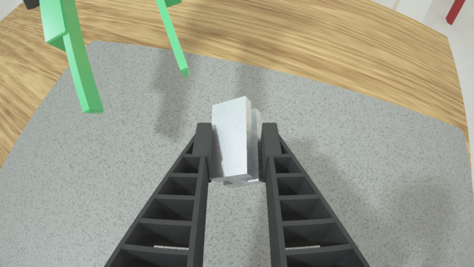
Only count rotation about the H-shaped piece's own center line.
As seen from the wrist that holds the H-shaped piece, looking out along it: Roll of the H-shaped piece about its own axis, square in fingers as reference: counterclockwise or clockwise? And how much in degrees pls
counterclockwise, 27°
